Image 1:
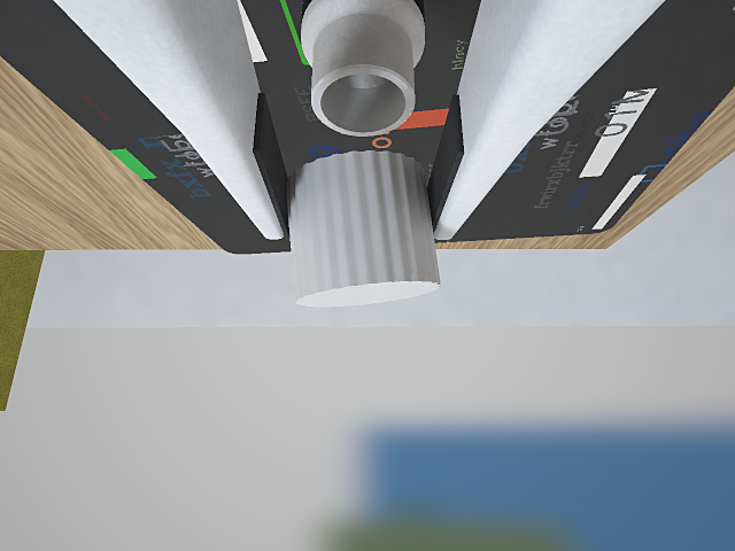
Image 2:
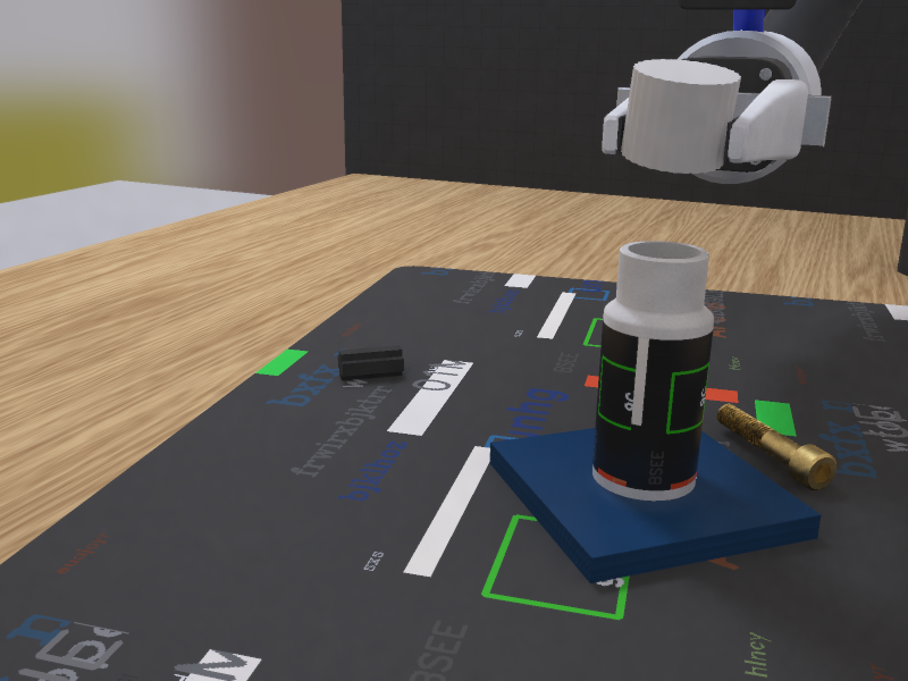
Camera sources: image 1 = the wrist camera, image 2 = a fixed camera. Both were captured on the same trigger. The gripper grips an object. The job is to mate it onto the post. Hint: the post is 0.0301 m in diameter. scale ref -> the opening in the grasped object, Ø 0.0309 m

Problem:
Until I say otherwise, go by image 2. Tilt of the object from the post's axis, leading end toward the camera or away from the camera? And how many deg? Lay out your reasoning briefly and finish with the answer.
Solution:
If it were straight, the object would be seen about 83° from end-on
It's seen about 73° from end-on
Its rear end leans 83 - 73 = 10° toward the camera, so its leading end points away from the camera
Answer: 10° away
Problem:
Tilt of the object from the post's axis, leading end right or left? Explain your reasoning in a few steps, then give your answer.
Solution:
Leading end at (671, 156)
20 mm back along its center line: (682, 98)
If it were straight, that would be at (677, 96)
The difference has a component of 5.0 px right
At about 3.09 px/mm, that's 5.0 / 3.09 = 1.6 mm
Its rear end leans asin(1.6 / 20) = 5° that way, so its leading end points left
Answer: left
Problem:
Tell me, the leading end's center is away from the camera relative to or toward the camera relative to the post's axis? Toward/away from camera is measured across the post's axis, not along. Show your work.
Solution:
Image 2: leading end at (671, 156), post at (664, 250)
Image 1: leading end at (355, 182), post at (363, 105)
Let g be the gap along the axis, d the offset away from image 2's camera, and s the offset to the right in image 2
s ≈ -0.4 mm
In image 2 it looks 31.8 mm out along the axis: 0.97 g + 0.22 d = 31.8
In image 1 it looks 17.9 mm out along the axis: 0.77 g - 0.63 d - 0.11 s = 17.9
Solving: g = 30.7 mm, d = 9.2 mm
Answer: away
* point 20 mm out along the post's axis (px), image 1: (363, 165)
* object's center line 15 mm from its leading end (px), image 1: (362, 240)
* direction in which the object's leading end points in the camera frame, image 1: [-0.11, -0.98, 0.18]
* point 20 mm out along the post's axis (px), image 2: (669, 192)
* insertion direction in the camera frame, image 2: [-0.01, 0.95, 0.33]
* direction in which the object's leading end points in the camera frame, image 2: [-0.05, 0.87, 0.49]
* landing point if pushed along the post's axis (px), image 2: (663, 244)
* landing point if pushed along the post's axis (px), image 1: (355, 83)
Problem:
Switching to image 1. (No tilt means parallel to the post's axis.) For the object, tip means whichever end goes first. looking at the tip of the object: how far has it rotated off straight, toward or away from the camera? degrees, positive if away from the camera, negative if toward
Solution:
-9°
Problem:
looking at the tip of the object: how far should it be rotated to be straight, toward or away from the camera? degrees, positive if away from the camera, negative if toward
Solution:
+9°
